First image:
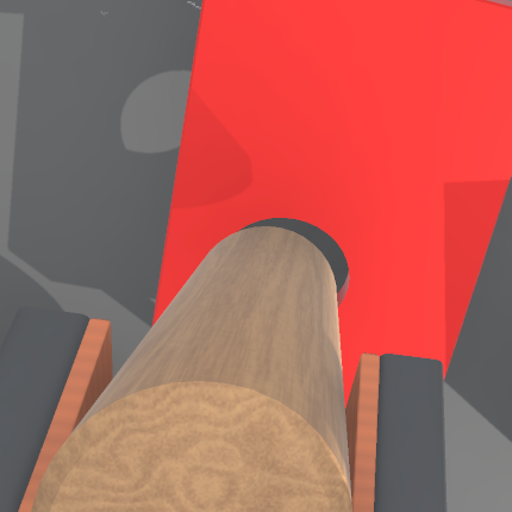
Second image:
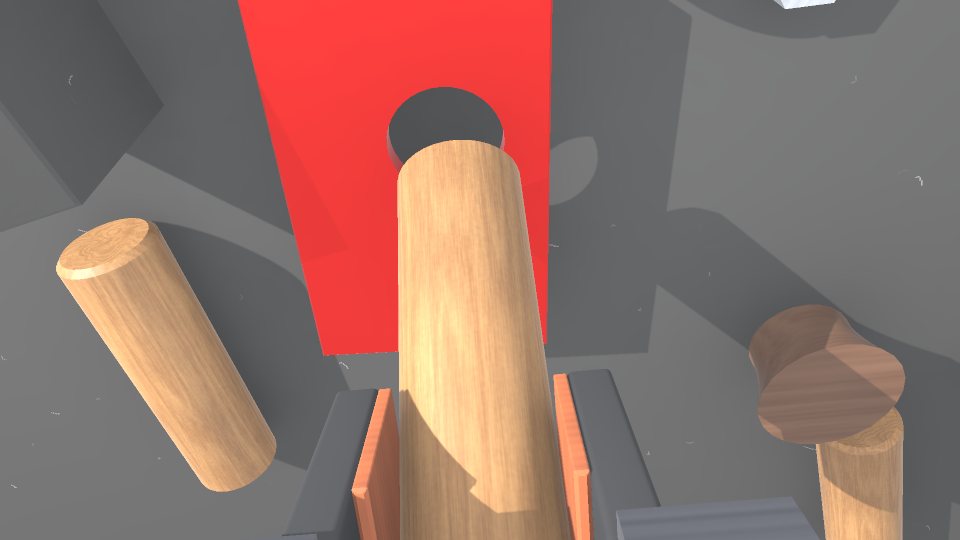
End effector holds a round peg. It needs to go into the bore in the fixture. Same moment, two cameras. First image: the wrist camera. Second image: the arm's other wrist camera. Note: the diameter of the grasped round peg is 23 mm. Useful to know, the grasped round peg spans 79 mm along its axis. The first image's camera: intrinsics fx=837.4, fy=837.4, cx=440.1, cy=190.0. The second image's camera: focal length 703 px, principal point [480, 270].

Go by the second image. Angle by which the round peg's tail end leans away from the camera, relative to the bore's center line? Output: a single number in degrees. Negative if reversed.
+19
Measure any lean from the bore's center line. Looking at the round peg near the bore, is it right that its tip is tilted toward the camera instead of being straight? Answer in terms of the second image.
Yes
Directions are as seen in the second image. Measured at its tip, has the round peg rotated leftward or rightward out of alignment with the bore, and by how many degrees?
Leftward, 3°
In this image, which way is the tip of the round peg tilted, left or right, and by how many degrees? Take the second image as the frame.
Left, 3 degrees
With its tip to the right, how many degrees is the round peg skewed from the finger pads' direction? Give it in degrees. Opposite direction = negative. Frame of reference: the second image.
-1
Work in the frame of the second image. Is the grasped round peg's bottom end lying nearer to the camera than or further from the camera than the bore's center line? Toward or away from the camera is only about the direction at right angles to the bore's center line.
Further
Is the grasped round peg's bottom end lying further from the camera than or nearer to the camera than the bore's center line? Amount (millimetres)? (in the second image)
2.1 mm further
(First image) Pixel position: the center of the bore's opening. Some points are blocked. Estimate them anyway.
[282, 276]
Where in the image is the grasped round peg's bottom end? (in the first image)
[266, 294]
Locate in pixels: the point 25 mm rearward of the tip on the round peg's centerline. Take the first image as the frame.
[253, 335]
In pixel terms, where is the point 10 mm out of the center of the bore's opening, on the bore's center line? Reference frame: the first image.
[278, 307]
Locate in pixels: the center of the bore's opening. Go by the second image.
[445, 143]
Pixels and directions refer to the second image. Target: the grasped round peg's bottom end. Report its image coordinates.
[458, 177]
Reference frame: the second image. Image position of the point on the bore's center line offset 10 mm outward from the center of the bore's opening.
[445, 167]
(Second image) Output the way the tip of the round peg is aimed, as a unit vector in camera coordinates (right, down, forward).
[-0.07, -0.82, 0.57]
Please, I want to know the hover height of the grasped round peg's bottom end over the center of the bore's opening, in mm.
10.2
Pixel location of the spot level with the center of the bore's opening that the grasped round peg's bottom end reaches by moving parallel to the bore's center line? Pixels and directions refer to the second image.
[458, 153]
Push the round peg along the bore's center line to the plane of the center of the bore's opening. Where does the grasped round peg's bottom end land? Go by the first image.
[271, 263]
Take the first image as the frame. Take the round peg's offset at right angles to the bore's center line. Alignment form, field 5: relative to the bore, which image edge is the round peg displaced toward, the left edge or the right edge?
Left edge
